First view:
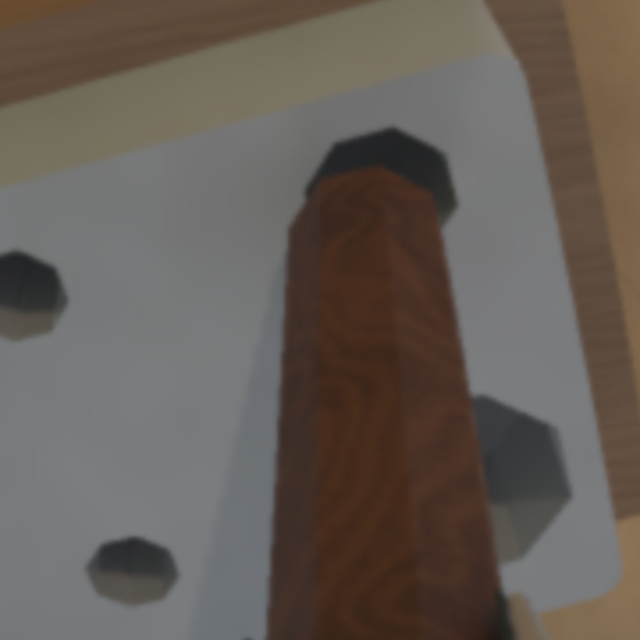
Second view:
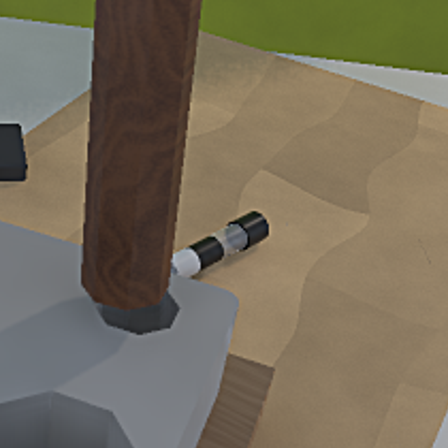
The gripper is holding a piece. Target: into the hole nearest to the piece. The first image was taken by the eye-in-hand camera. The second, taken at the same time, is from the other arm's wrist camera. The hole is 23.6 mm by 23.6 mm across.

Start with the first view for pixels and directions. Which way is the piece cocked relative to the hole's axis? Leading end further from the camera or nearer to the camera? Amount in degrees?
4.1 deg further
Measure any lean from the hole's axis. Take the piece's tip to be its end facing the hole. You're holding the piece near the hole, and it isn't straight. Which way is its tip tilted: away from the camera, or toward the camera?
away
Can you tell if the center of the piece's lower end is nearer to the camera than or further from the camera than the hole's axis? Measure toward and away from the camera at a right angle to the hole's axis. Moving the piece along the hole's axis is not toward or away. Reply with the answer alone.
further
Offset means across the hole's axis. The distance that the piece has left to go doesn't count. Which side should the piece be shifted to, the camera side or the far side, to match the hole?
The camera side, 2.2 mm.
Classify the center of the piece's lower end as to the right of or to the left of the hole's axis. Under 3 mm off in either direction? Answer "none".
left
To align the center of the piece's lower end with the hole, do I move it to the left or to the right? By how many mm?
3.7 mm right
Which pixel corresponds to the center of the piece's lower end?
x=367, y=238
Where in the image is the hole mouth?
x=381, y=198
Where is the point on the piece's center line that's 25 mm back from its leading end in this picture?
x=372, y=312
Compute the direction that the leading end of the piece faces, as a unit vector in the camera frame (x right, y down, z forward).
[0.06, -0.36, 0.93]
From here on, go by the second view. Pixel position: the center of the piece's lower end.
x=124, y=285
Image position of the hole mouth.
x=136, y=305
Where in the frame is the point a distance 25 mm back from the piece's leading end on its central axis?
x=131, y=207
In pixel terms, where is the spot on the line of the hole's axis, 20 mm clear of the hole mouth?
x=144, y=250
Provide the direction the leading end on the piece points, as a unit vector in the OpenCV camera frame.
[-0.05, 0.83, 0.56]
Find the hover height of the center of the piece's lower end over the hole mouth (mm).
7.8
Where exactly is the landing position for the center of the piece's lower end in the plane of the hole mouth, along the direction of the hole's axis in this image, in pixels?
x=121, y=306
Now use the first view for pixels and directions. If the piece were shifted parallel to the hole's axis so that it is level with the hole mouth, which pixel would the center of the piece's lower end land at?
x=362, y=216
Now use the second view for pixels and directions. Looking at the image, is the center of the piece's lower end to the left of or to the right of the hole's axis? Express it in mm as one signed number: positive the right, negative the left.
-4.2
